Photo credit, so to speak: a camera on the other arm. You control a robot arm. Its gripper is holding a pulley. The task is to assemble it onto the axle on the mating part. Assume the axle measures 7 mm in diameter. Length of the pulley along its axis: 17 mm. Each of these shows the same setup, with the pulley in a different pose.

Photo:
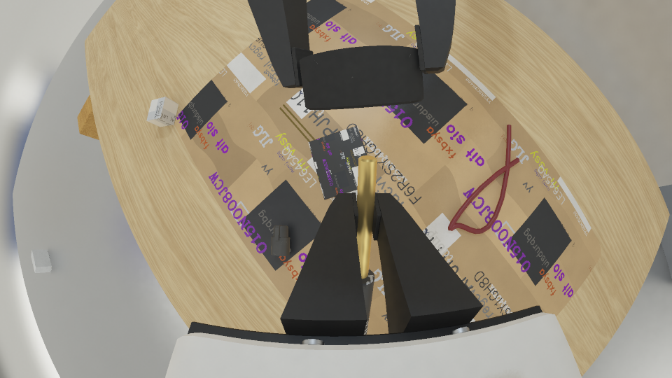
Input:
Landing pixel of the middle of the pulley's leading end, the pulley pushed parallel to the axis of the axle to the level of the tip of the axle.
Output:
[363, 155]
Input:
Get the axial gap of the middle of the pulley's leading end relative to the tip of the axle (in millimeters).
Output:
20.0

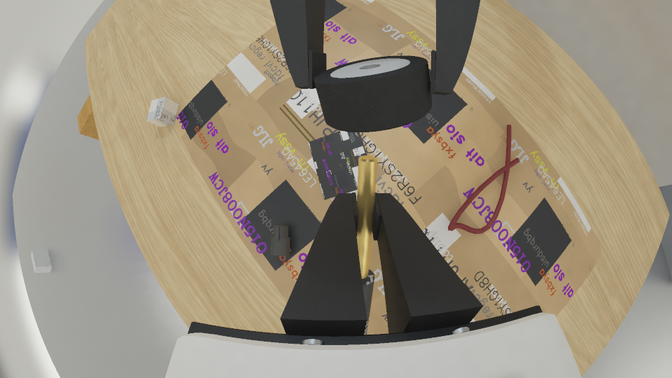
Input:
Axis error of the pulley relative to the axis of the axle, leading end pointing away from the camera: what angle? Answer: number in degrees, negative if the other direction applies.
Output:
15.3
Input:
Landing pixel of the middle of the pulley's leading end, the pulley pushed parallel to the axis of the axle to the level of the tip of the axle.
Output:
[376, 150]
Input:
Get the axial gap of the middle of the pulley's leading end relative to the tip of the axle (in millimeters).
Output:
17.0

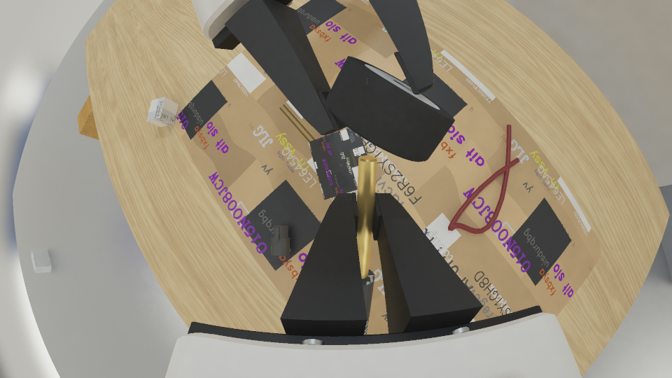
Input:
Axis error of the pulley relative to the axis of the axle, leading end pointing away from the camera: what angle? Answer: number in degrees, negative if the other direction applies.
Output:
8.4
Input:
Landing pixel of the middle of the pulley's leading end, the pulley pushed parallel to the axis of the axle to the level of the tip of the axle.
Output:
[377, 156]
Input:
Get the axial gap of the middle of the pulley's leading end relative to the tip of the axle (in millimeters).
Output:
11.5

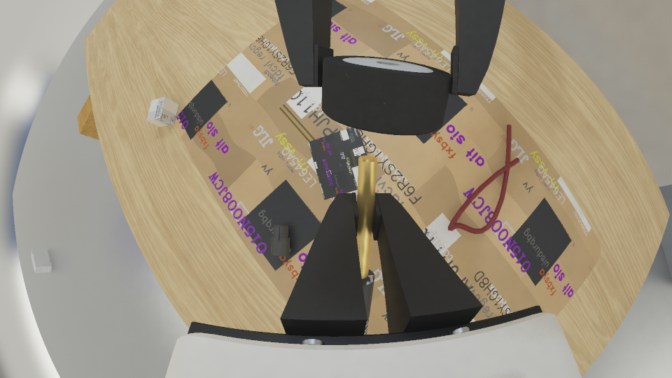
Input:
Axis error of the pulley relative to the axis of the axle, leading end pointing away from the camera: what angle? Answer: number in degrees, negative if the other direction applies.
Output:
11.5
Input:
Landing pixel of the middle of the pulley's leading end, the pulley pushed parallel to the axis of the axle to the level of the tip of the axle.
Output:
[380, 158]
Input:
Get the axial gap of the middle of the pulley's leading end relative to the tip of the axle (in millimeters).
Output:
17.0
